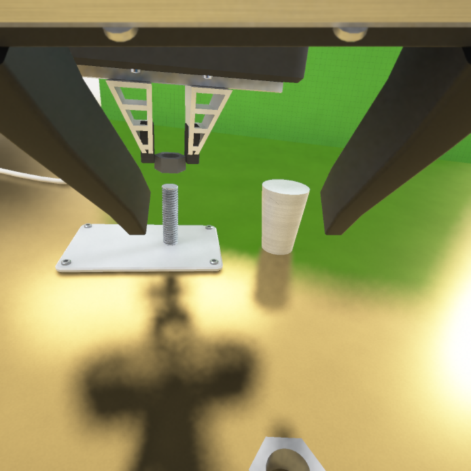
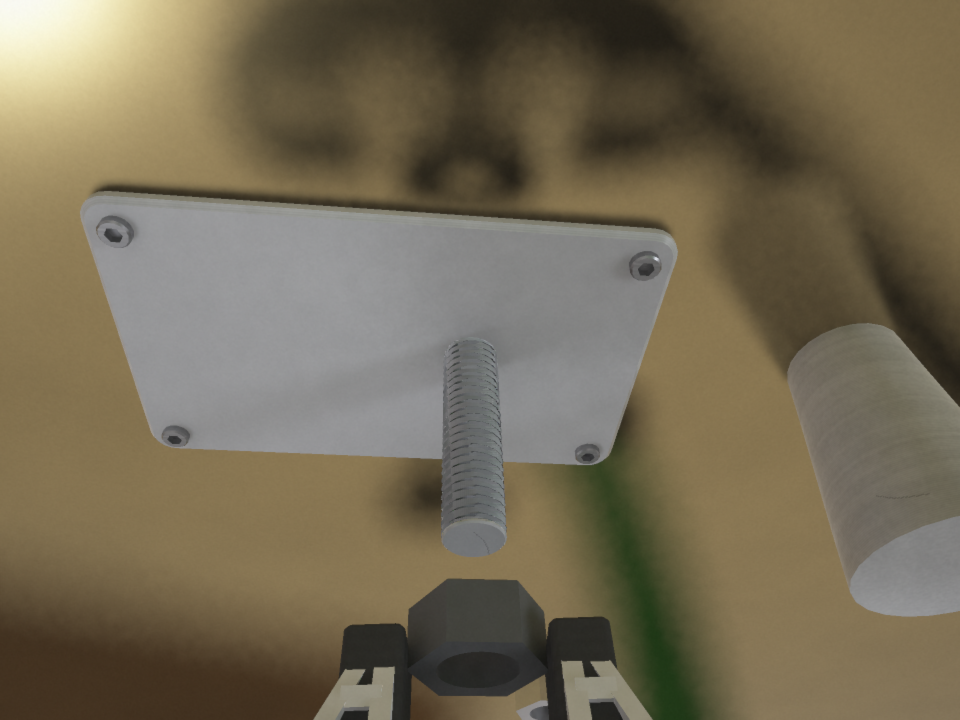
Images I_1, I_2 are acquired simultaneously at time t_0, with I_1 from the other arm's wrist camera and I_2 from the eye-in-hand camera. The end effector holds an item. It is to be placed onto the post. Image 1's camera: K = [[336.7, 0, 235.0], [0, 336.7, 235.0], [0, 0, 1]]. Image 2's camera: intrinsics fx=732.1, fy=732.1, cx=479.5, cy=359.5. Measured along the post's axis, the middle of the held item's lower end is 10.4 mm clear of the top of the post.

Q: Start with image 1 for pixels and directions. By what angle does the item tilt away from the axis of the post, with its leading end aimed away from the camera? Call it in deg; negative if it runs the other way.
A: 0
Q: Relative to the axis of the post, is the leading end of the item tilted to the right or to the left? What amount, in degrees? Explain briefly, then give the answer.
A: Leading end at (170,169)
10 mm back along its center line: (170,152)
If it were straight, that would be at (169,152)
The difference has a component of 0.1 px to the right
At about 1.73 px/mm, that's 0.1 / 1.73 = 0.1 mm
Its back end leans asin(0.1 / 10) = 1° that way, so its leading end points to the left
So: left, 1°
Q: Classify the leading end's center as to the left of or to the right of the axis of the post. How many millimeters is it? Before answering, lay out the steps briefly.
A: Leading end at (170,169), post at (169,185)
Gap along the axis ≈ 10.4 mm
Pushed straight on, it lands at (170,186)
Its miss has a component of 0.3 px to the right
Scale that way ≈ 1.66 px/mm
Offset = 0.3 / 1.66 = 0.2 mm
So: right, 0.2 mm
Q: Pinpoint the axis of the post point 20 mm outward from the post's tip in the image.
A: (169,153)
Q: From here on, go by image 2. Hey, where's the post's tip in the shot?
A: (474,540)
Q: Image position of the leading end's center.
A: (476,608)
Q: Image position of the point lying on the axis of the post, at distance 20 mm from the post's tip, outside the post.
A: (476,678)
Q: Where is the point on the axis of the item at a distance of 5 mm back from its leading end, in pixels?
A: (477,644)
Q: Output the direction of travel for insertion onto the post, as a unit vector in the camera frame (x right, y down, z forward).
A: [-0.02, -0.69, 0.72]
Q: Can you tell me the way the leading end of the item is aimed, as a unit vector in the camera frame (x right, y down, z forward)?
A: [-0.03, -0.69, 0.72]
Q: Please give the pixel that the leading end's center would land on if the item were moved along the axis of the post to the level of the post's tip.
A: (475,541)
